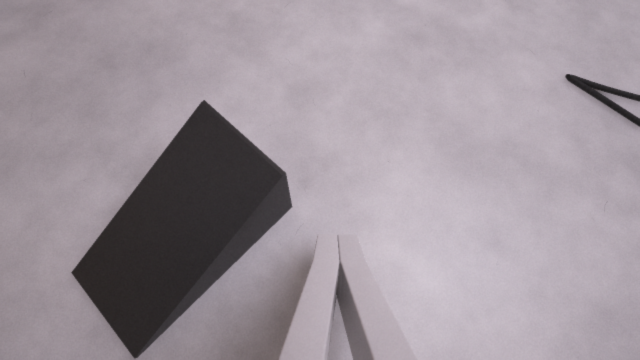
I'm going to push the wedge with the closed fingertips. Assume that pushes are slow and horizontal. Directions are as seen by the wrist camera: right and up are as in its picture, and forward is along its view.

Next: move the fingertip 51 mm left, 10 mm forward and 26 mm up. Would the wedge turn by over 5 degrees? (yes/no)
yes

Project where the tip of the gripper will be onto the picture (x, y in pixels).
(241, 201)

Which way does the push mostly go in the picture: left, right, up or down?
left

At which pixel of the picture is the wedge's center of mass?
(202, 210)

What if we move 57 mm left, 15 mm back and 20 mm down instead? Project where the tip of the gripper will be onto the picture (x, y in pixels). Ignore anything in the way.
(212, 304)

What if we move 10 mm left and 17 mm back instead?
(316, 262)
